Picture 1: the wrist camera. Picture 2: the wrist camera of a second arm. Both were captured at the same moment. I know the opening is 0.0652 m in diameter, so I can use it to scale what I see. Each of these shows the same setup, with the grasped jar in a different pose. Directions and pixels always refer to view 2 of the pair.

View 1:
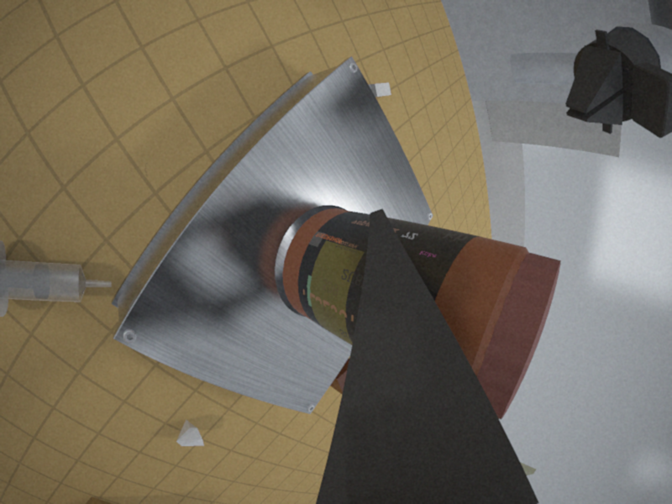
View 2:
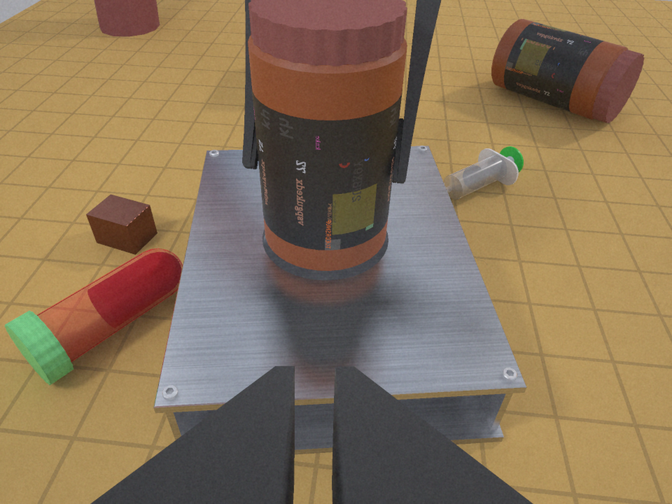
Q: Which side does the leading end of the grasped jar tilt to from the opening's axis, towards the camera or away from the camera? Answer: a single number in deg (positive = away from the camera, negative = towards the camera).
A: 0

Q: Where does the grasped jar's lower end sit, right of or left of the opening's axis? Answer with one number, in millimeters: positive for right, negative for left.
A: 0

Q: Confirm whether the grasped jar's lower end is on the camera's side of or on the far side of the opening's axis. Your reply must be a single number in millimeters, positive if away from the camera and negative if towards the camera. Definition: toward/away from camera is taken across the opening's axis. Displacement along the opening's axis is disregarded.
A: 0
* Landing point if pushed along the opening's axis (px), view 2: (325, 235)

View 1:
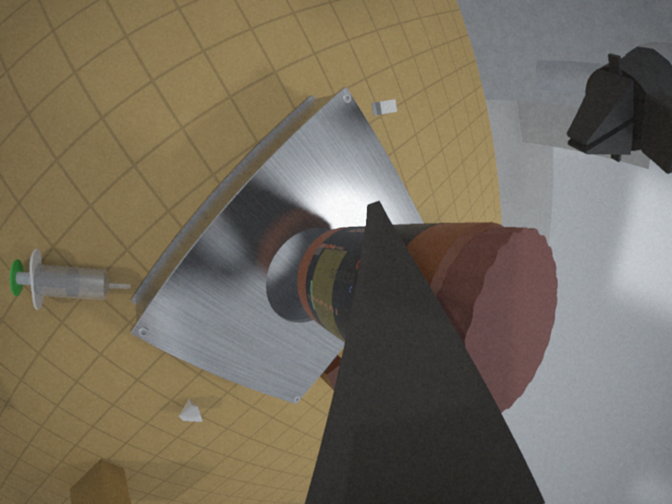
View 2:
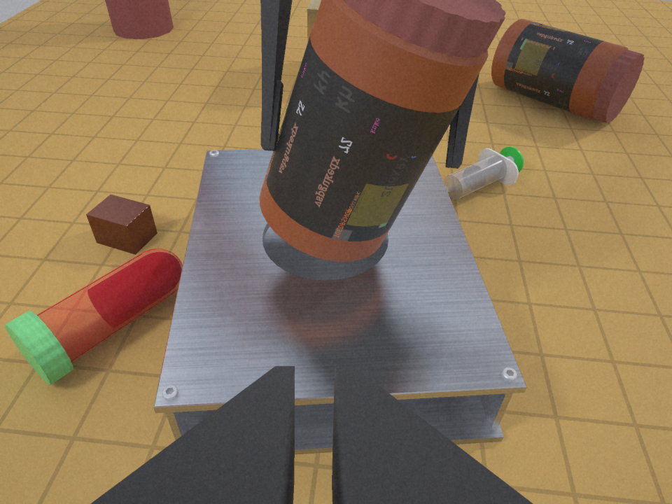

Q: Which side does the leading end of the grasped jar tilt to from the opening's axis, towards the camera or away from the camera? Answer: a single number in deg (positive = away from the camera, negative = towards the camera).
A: 3

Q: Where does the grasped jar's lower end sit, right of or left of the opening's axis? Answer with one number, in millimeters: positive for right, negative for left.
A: -2

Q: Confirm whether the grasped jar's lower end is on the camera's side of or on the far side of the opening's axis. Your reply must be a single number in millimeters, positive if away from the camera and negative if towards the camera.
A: -11
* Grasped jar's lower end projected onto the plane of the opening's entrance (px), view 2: (322, 249)
